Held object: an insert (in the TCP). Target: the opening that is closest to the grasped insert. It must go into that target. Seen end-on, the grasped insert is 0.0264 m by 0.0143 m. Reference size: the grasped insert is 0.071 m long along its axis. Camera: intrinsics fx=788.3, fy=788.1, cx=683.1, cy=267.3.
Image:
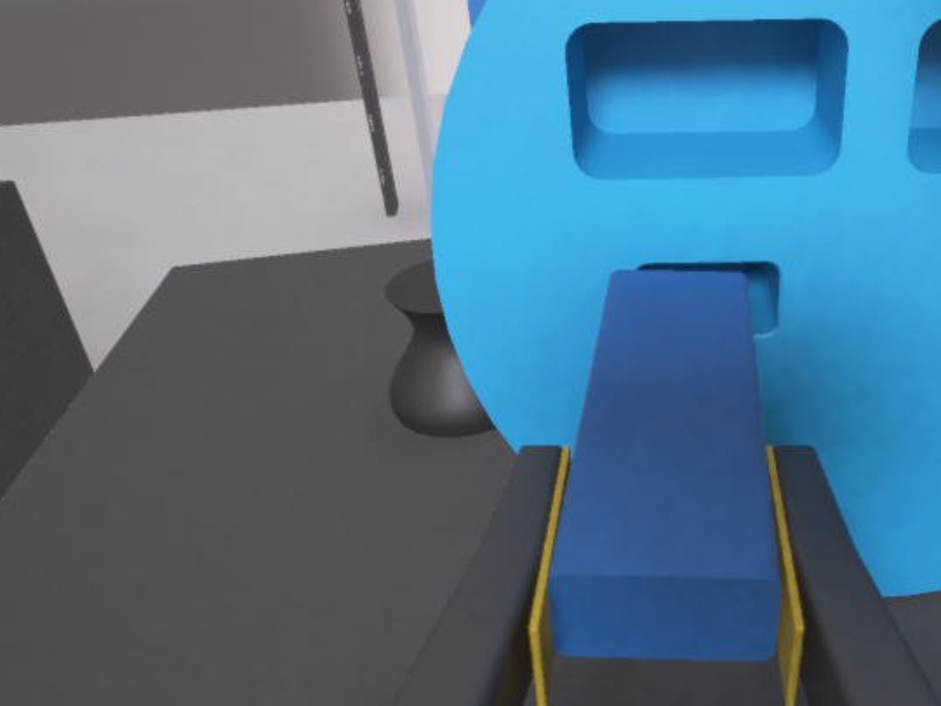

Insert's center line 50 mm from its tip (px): (669, 489)

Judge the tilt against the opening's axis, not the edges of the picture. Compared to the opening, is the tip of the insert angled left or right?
Right.

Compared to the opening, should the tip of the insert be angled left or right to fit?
Left.
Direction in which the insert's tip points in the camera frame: [0.02, -0.48, 0.88]

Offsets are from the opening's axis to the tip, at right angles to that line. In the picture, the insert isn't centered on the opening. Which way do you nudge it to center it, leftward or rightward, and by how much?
Rightward, 5.7 mm

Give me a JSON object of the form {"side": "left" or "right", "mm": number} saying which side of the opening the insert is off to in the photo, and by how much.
{"side": "left", "mm": 5.7}

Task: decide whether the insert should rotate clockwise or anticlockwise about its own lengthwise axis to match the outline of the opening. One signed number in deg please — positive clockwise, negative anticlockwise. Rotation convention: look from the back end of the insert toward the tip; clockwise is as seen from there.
-2

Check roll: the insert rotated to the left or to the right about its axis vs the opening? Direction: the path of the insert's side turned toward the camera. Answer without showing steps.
Right
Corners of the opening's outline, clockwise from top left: (633, 265), (780, 263), (777, 335), (637, 338)
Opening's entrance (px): (707, 301)

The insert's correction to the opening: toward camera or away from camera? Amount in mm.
Away from camera, 2.2 mm.

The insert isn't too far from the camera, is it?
No, it isn't.
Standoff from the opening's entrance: 4.0 mm
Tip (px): (678, 303)
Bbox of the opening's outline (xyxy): [633, 263, 780, 338]

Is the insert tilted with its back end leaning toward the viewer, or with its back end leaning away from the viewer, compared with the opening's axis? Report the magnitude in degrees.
Away, 2°

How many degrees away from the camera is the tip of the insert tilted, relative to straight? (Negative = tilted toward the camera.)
-2°
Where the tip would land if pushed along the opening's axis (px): (678, 293)
